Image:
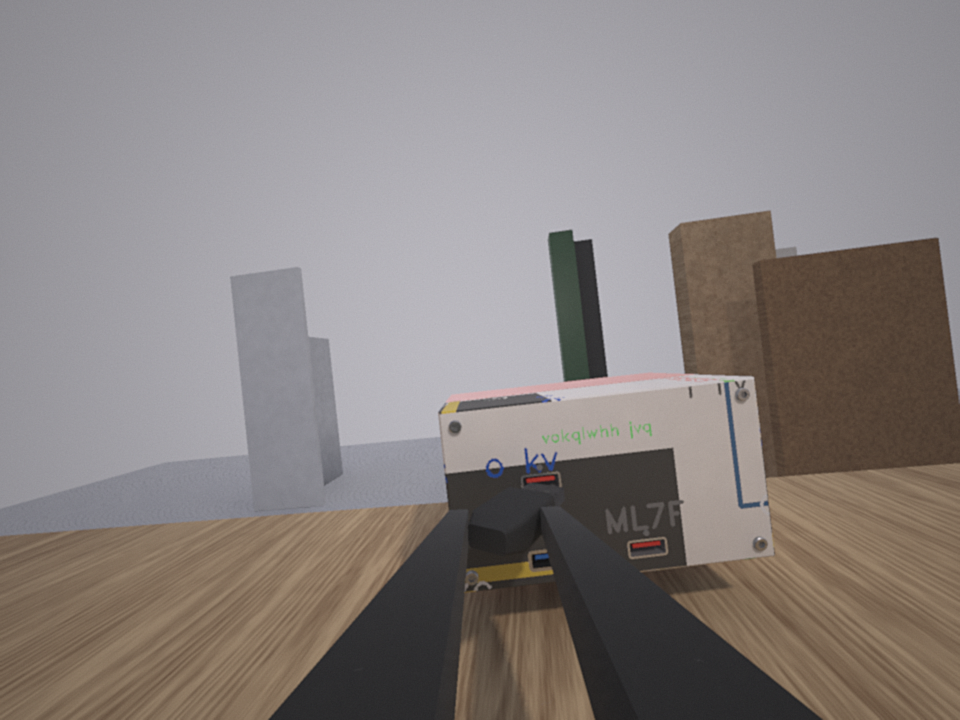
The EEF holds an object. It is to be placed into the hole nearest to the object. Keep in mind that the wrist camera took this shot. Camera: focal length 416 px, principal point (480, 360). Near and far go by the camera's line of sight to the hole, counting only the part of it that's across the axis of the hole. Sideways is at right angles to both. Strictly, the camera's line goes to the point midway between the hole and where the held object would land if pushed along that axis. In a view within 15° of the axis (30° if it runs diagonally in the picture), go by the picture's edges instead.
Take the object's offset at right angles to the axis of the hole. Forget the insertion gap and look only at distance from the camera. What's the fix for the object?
Move it toward the camera.

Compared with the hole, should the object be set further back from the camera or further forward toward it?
Further forward

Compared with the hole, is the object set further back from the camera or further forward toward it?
Further back

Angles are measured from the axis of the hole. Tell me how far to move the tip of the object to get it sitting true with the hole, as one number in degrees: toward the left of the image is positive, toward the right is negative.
31°

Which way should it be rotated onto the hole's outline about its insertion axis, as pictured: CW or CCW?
CCW

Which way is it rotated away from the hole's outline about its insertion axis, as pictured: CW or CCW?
CW

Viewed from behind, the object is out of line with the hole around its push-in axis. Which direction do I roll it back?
Counterclockwise
